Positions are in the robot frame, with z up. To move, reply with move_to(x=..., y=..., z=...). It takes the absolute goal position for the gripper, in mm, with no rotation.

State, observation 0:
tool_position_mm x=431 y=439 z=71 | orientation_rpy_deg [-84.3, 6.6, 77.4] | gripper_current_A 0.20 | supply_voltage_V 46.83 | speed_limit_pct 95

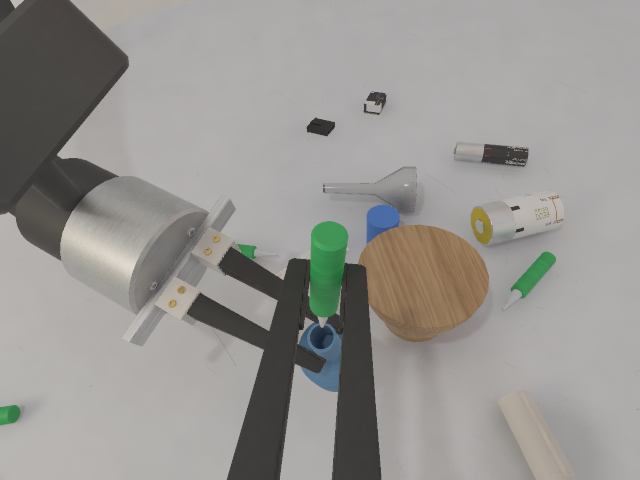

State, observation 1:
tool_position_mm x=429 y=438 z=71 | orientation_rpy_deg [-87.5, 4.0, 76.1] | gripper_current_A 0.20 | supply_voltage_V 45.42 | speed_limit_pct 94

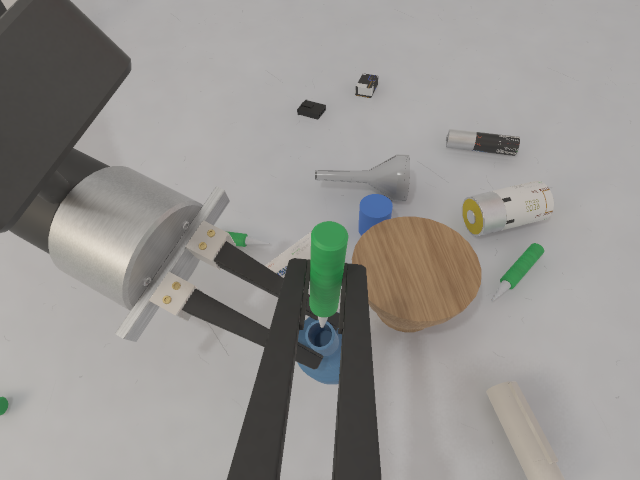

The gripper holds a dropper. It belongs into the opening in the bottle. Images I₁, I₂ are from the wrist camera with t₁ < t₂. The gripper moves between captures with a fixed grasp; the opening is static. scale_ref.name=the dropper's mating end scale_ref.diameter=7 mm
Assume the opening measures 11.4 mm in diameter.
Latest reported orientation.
[-87.5, 4.0, 76.1]
